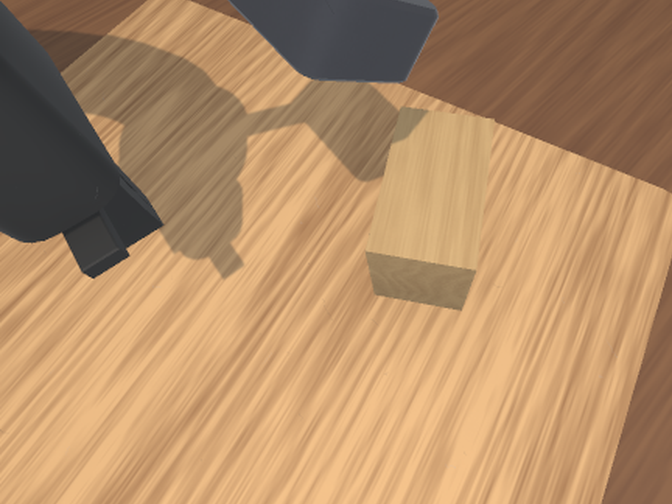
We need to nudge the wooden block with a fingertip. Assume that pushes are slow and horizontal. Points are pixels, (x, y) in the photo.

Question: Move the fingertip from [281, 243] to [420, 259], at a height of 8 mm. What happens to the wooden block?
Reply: It slides, and turns counterclockwise by about 40° (seen from above).
